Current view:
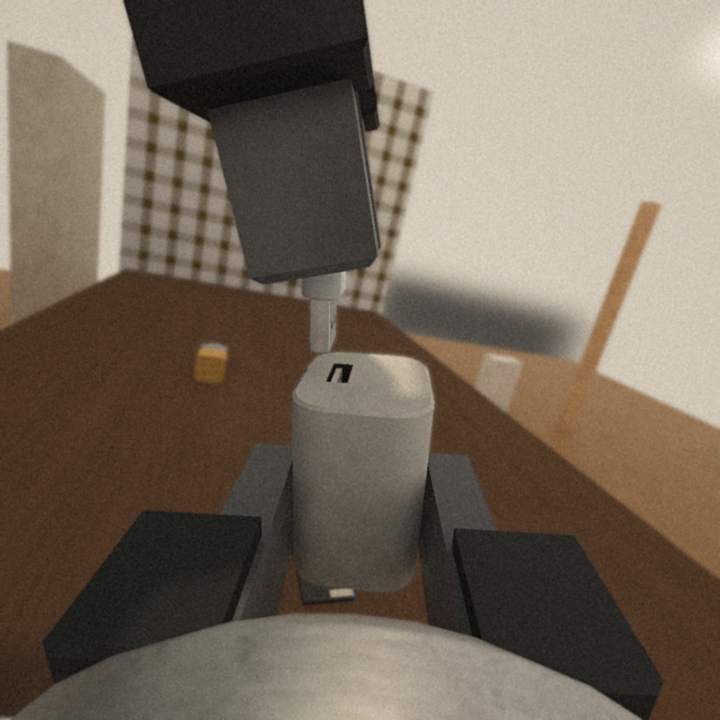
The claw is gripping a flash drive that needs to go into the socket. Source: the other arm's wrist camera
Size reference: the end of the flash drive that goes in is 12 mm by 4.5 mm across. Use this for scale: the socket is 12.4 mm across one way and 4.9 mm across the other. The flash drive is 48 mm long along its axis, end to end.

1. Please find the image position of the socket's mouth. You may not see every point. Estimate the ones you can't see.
(340, 372)
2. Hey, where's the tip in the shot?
(323, 344)
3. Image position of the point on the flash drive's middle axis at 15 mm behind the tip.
(324, 280)
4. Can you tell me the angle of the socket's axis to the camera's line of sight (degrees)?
69.1°
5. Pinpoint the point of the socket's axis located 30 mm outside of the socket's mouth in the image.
(344, 238)
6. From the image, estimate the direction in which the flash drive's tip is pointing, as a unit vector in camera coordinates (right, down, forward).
[-0.06, 0.94, 0.35]
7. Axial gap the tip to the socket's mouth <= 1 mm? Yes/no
No
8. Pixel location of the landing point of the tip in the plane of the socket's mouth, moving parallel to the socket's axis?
(322, 367)
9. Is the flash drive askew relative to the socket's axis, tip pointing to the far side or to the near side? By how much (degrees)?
Far side, 1.4°
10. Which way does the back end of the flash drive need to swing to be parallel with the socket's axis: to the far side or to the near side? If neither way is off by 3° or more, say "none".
none
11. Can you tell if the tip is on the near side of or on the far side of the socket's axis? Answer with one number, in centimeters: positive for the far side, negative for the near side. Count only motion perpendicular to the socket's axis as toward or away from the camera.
+0.33
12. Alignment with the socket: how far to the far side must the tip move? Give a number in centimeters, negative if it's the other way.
-0.33
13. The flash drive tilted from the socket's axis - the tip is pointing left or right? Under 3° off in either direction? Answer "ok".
ok
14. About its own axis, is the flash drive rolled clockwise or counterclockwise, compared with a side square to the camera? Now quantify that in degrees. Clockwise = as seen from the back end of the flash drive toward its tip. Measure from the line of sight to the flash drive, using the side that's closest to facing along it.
Clockwise, 8.4°
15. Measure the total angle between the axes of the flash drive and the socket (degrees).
1.5°
